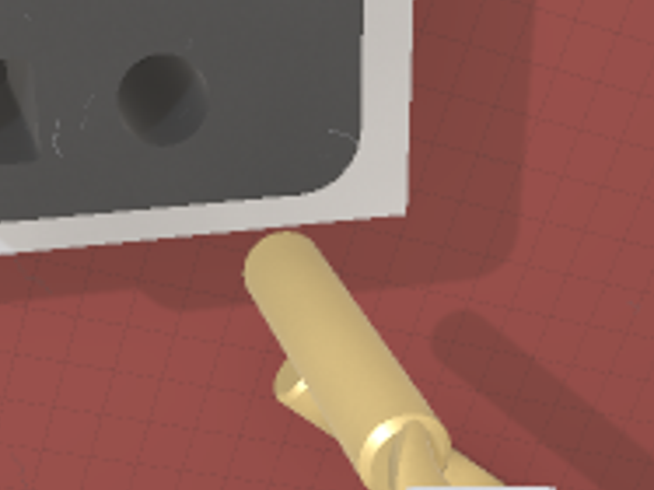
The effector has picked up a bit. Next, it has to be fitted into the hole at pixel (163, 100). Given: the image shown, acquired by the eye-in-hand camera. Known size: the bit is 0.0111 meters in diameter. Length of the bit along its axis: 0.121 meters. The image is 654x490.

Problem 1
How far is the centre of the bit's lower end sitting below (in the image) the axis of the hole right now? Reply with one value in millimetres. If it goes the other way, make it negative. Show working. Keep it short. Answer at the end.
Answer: Leading end at (281, 266), hole at (163, 100)
Gap along the axis ≈ 0.2 mm
Pushed straight in, it lands at (280, 266)
Its miss has a component of 179.2 px down in the image
Scale that way ≈ 7.26 px/mm
Offset = 179.2 / 7.26 = 24.7 mm
Final answer: 24.7

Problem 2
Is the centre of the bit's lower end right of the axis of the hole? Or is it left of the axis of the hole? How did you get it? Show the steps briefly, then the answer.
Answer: Leading end at (281, 266), hole at (163, 100)
Gap along the axis ≈ 0.2 mm
Pushed straight in, it lands at (280, 266)
Its miss has a component of 105.1 px right
Scale that way ≈ 7.46 px/mm
Offset = 105.1 / 7.46 = 14.1 mm
Final answer: Right

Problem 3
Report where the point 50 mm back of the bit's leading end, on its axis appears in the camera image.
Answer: (395, 442)

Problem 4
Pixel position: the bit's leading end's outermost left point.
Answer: (249, 271)

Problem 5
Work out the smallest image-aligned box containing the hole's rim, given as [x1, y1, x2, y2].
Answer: [117, 53, 208, 146]

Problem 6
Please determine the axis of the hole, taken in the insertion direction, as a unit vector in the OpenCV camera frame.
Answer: [-0.33, -0.56, 0.76]

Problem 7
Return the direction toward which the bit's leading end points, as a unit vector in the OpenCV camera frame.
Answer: [-0.33, -0.56, 0.76]

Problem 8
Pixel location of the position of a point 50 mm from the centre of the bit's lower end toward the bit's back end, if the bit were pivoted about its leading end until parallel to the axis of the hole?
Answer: (395, 442)
